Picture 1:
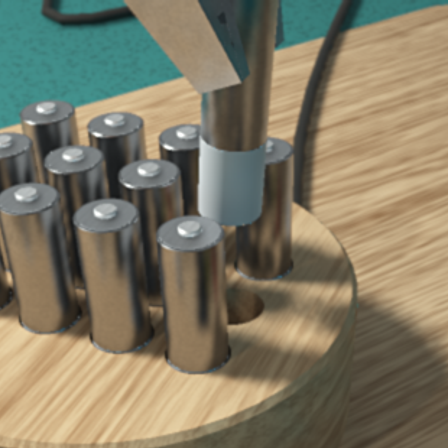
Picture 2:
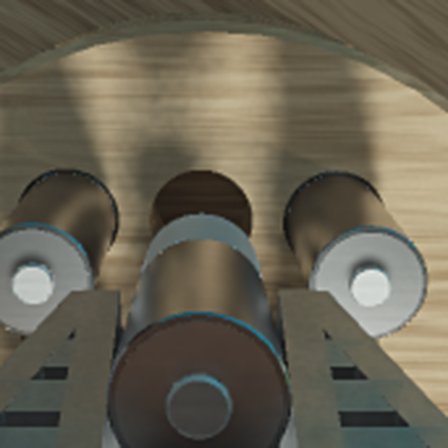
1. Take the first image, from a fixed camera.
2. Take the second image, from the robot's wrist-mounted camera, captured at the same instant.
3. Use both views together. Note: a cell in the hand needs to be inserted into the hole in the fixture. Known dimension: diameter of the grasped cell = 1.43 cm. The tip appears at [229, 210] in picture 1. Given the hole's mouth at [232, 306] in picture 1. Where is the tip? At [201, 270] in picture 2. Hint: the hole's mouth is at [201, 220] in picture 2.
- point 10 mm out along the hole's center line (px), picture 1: [231, 271]
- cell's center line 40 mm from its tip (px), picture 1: [239, 31]
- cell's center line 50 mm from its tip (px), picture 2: [198, 403]
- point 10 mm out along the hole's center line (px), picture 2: [201, 237]
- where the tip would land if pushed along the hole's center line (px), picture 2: [201, 220]
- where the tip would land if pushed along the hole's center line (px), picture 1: [232, 306]
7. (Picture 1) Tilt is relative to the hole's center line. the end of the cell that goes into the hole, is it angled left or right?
left
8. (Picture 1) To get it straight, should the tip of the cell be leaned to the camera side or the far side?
Lean it 2° to the camera side.
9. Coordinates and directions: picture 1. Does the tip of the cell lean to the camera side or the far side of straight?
It leans to the far side, by 2°.
